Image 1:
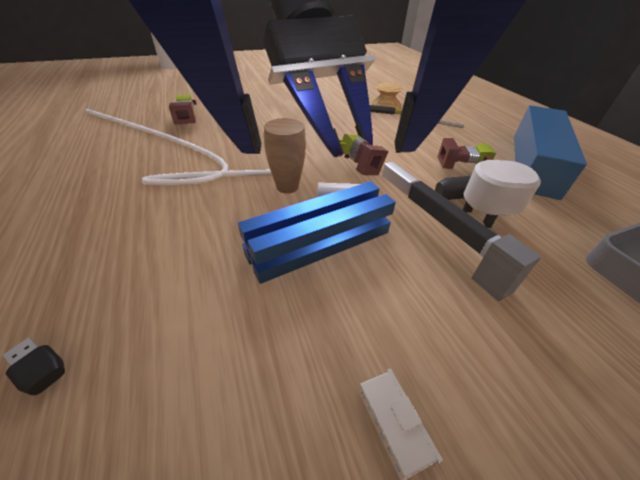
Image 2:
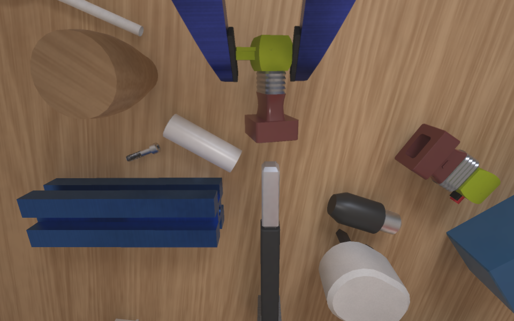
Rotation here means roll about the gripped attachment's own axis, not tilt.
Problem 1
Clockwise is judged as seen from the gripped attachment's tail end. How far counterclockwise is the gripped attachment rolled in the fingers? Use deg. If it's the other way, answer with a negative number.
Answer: 17
